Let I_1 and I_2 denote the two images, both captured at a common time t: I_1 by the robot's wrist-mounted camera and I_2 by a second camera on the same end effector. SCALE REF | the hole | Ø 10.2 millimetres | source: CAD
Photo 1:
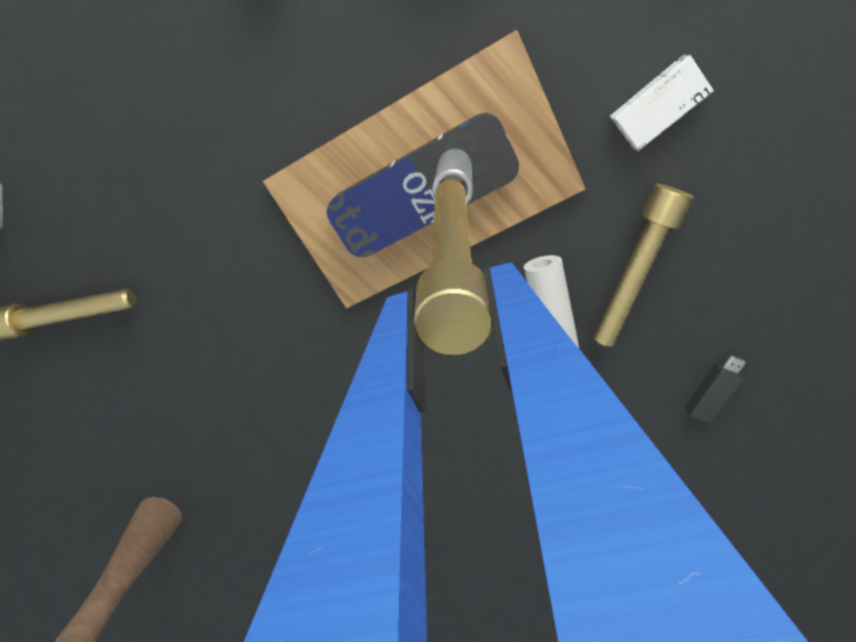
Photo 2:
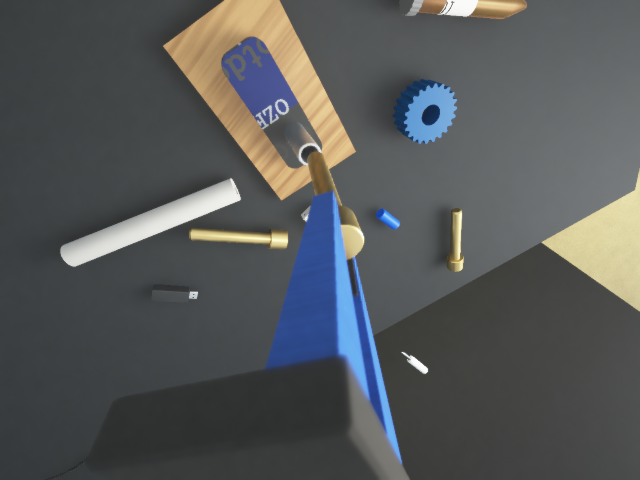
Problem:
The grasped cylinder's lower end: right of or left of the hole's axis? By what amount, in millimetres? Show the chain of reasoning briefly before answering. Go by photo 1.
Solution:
Tip at (450, 192), hole at (452, 190)
Gap along the axis ≈ 8.6 mm
Pushed straight in, it lands at (450, 187)
Its miss has a component of 1.9 px left
Scale that way ≈ 2.98 px/mm
Offset = 1.9 / 2.98 = 0.6 mm
Final answer: left, 0.6 mm
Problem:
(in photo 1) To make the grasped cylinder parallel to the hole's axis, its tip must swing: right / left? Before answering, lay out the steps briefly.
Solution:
Tip at (450, 192)
50 mm back along its center line: (452, 266)
If it were straight, that would be at (445, 240)
The difference has a component of 7.0 px right
At about 4.1 px/mm, that's 7.0 / 4.1 = 1.7 mm
Its rear end leans asin(1.7 / 50) = 2° that way, so its tip points left
Final answer: right
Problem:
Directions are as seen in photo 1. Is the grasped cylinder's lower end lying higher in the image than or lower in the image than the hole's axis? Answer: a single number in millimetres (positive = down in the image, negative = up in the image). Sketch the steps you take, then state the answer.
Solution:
Tip at (450, 192), hole at (452, 190)
Gap along the axis ≈ 8.6 mm
Pushed straight in, it lands at (450, 187)
Its miss has a component of 3.3 px up in the image
Scale that way ≈ 2.99 px/mm
Offset = 3.3 / 2.99 = 1.1 mm
Final answer: -1.1
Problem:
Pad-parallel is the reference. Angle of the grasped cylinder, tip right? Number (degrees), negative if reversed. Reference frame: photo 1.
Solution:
1
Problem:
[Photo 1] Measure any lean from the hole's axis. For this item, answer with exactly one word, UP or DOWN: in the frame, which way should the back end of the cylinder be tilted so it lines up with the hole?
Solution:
UP
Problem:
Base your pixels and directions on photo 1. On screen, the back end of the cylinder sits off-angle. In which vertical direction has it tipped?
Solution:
Down
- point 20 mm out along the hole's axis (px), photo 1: (451, 205)
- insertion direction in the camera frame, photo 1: [0.06, -0.43, 0.90]
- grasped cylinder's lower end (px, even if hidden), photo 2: (315, 159)
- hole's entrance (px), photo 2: (309, 154)
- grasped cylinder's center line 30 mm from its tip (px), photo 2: (323, 185)
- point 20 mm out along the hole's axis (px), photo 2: (319, 168)
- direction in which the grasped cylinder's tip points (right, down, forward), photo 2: [-0.13, -0.60, 0.79]
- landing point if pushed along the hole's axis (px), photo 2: (311, 153)
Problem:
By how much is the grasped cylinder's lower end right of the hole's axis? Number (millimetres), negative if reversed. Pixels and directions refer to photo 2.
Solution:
1.1
